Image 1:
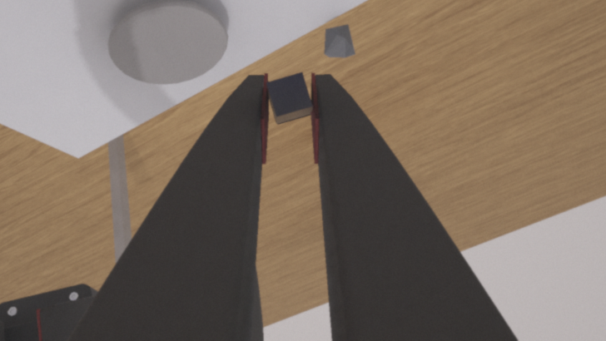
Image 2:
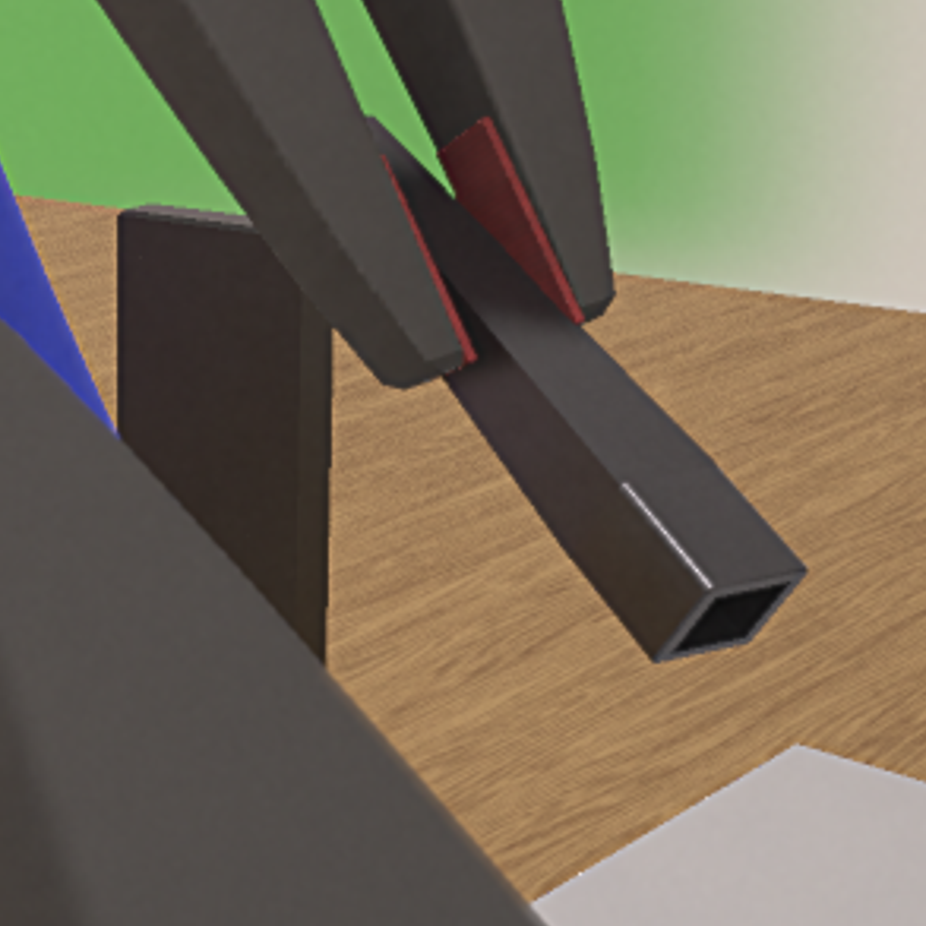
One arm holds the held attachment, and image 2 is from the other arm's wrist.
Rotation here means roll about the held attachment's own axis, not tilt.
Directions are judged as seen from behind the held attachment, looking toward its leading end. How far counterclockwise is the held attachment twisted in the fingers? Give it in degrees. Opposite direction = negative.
16
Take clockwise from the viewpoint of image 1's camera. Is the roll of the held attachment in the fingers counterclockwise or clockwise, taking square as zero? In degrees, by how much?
counterclockwise, 16°
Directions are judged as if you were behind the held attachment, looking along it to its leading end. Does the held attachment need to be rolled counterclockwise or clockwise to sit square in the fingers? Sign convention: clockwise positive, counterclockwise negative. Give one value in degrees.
16
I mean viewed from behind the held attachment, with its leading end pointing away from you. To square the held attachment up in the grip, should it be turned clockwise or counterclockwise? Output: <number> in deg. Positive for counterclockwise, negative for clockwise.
-16
